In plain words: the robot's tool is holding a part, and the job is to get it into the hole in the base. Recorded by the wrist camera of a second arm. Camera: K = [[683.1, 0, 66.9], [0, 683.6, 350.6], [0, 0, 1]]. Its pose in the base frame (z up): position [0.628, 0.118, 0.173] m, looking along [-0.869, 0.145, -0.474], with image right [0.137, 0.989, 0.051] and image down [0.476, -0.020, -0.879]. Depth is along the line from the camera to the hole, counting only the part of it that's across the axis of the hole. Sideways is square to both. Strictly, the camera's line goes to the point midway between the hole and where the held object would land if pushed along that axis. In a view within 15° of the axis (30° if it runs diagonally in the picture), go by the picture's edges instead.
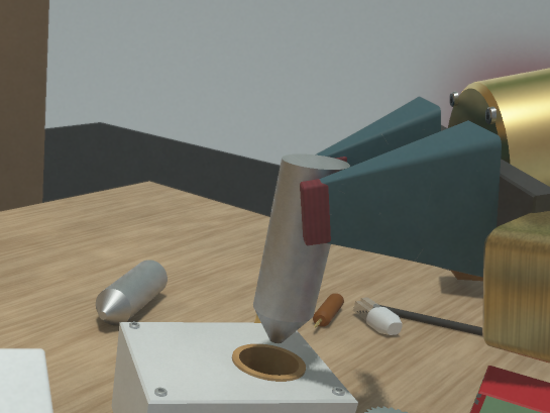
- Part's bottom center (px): (276, 340)
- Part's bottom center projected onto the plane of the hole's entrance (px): (272, 359)
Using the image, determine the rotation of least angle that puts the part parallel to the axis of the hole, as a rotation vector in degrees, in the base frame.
[0, 0, 0]
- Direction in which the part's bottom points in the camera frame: [-0.05, 0.88, 0.48]
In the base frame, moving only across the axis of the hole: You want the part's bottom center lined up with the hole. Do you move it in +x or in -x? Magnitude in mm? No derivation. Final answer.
+x, 1 mm
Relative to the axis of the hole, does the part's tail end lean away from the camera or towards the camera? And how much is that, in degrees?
0 degrees
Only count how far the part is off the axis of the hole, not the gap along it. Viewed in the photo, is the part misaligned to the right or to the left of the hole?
Right
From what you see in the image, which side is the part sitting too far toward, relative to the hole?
The right
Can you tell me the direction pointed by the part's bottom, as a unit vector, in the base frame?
[0.00, 0.00, -1.00]
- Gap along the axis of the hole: 8 mm
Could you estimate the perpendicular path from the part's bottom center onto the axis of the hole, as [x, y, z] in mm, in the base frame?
[0.8, -1.7, 0.0]
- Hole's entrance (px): (268, 360)
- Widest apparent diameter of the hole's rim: 61 px
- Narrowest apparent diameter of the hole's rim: 26 px
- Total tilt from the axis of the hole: 0 degrees
